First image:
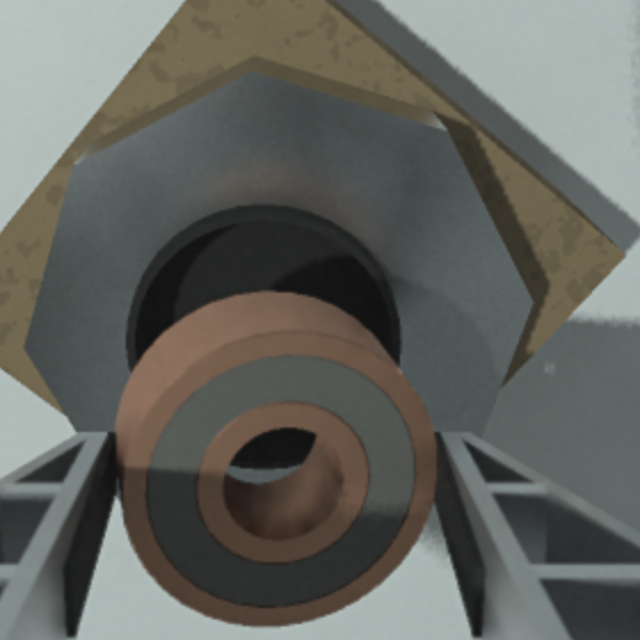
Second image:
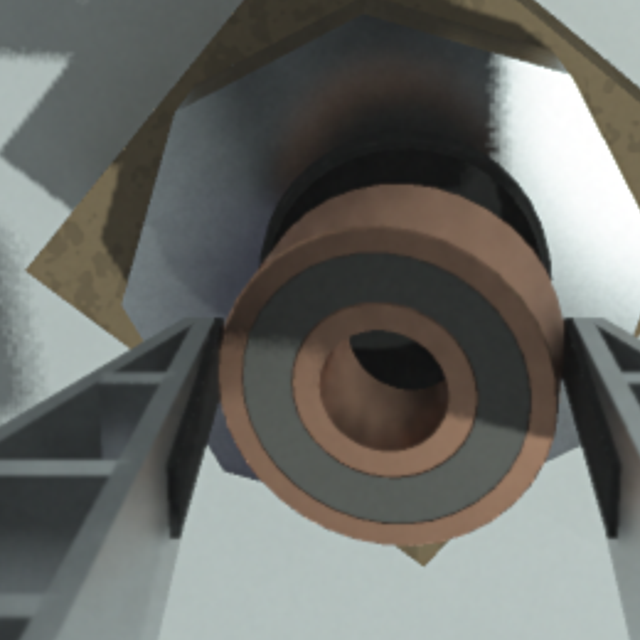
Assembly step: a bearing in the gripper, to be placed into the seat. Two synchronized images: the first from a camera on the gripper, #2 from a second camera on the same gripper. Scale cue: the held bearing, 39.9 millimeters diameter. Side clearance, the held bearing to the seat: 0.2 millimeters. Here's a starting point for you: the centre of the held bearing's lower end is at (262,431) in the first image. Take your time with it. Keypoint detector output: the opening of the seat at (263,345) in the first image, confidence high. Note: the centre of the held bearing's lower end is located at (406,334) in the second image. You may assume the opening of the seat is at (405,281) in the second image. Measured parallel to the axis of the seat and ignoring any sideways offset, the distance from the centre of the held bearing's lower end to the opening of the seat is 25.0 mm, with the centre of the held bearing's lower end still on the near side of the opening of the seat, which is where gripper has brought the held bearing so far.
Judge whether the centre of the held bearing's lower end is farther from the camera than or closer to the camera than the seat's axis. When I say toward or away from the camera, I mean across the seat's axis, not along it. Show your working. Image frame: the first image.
The first image: leading end at (262,431), seat at (263,345)
The second image: leading end at (406,334), seat at (405,281)
Let g be the gap along the axis, d the offset away from the first image's camera, and s the offset to the right in the first image
s ≈ 0.1 mm
In the first image it looks 11.7 mm out along the axis: 0.37 g + 0.93 d = 11.7
In the second image it looks 6.7 mm out along the axis: 0.37 g - 0.93 d - 0.04 s = 6.7
Solving: g = 24.9 mm, d = 2.7 mm
Answer: Farther
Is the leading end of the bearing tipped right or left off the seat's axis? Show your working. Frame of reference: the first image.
Leading end at (262,431)
10 mm back along its center line: (275,464)
If it were straight, that would be at (262,466)
The difference has a component of 13.9 px right
At about 7.85 px/mm, that's 13.9 / 7.85 = 1.8 mm
Its tail end leans asin(1.8 / 10) = 10° that way, so its leading end points left
Answer: Left
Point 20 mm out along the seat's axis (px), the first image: (262,398)
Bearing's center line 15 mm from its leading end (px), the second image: (384,390)
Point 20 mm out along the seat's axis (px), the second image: (406,338)
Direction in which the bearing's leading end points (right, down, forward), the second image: [0.18, -0.22, 0.96]
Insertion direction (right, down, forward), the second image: [0.00, -0.21, 0.98]
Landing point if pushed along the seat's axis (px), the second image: (404,263)
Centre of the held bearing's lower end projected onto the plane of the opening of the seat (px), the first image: (264,361)
